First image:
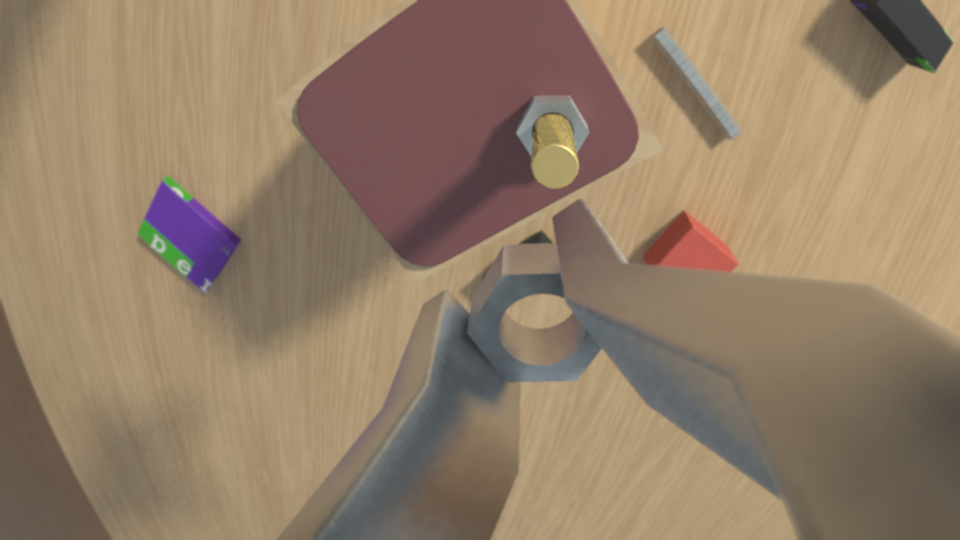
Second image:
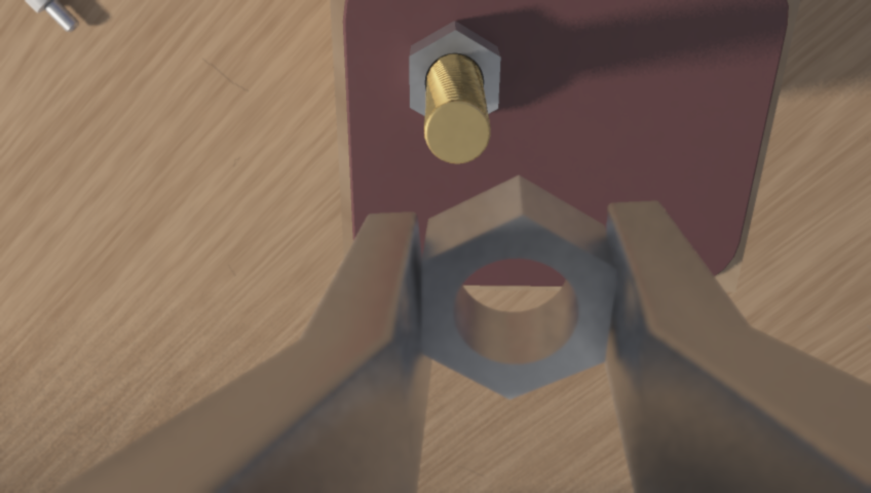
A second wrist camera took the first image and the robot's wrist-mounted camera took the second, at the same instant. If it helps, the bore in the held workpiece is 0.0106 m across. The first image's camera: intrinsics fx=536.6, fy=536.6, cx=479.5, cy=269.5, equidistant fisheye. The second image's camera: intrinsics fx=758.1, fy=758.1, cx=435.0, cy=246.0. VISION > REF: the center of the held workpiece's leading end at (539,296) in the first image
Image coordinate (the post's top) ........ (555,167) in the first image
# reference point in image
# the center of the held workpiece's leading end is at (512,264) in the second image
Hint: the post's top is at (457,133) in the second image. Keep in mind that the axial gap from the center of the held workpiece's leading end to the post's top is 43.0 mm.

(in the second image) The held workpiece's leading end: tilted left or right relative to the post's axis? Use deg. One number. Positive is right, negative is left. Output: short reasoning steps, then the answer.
Leading end at (512,264)
10 mm back along its center line: (516,323)
If it were straight, that would be at (523,322)
The difference has a component of 7.1 px left
At about 12.11 px/mm, that's 7.1 / 12.11 = 0.6 mm
Its tail end leans asin(0.6 / 10) = 3° that way, so its leading end points right
=> 3

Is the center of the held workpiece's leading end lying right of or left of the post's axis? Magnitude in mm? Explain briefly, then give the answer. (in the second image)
Leading end at (512,264), post at (457,133)
Gap along the axis ≈ 43.0 mm
Pushed straight on, it lands at (487,121)
Its miss has a component of 31.1 px right
Scale that way ≈ 6.89 px/mm
Offset = 31.1 / 6.89 = 4.5 mm
=> right, 4.5 mm

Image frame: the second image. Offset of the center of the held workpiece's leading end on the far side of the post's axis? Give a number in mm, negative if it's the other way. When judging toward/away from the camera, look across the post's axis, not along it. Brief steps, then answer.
The second image: leading end at (512,264), post at (457,133)
The first image: leading end at (539,296), post at (555,167)
Let g be the gap along the axis, d the offset away from the second image's camera, and s the offset to the right in the second image
s ≈ 4.5 mm
In the second image it looks 12.6 mm out along the axis: 0.33 g + 0.94 d - 0.06 s = 12.6
In the first image it looks 17.3 mm out along the axis: 0.32 g - 0.77 d + 0.55 s = 17.3
Solving: g = 43.0 mm, d = -1.4 mm
=> -1.4

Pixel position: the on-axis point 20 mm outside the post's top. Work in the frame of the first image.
(557,204)

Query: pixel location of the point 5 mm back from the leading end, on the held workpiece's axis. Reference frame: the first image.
(541,316)

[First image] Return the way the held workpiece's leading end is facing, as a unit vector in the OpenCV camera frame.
[0.06, -0.46, 0.88]

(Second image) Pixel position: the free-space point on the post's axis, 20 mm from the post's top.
(461,187)

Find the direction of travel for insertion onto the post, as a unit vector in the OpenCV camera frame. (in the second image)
[0.00, -0.46, 0.89]

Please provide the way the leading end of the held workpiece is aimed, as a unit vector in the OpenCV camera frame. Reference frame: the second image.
[0.06, -0.46, 0.88]

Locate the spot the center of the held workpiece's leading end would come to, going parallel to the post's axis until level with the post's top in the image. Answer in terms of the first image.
(542,184)
